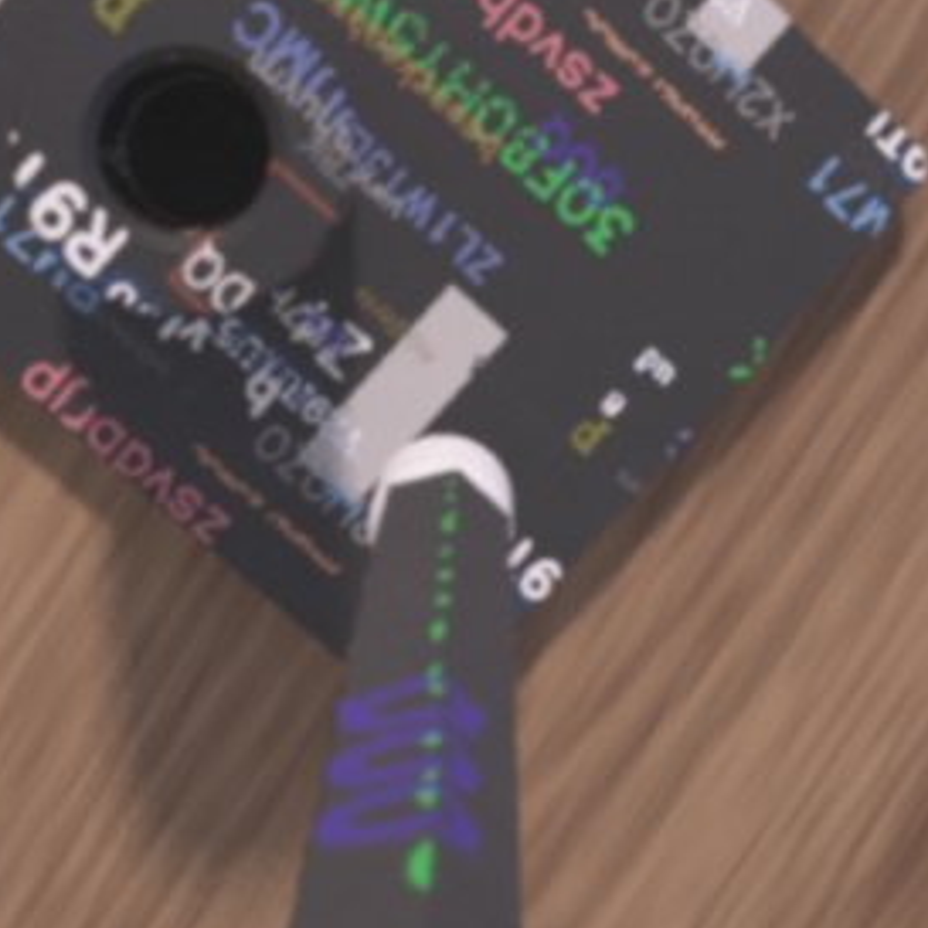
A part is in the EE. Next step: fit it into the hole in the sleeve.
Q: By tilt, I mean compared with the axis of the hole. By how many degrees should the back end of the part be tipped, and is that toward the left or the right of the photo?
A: 7°, toward the right.

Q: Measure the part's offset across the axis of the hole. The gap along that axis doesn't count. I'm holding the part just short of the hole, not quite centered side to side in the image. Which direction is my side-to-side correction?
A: Leftward.

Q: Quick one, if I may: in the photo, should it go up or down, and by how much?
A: Up, 24.9 mm

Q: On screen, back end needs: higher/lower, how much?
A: Higher, 5°

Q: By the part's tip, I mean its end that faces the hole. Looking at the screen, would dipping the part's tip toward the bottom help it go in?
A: Yes
